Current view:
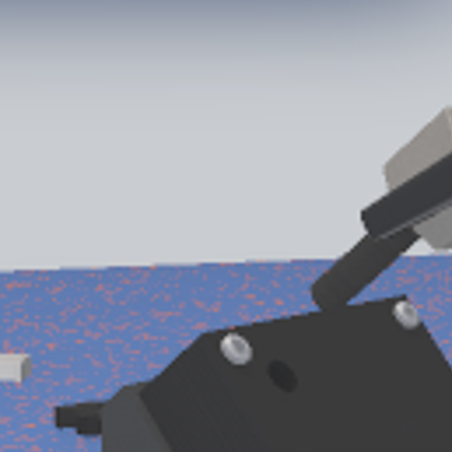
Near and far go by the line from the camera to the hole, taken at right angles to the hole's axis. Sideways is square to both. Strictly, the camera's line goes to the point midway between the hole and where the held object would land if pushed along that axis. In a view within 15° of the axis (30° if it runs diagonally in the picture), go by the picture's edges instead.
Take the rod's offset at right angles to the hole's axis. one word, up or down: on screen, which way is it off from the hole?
up
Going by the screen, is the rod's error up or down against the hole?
The error is up on the screen.
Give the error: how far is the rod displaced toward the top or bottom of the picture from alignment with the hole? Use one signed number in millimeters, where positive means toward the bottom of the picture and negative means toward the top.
-6 mm
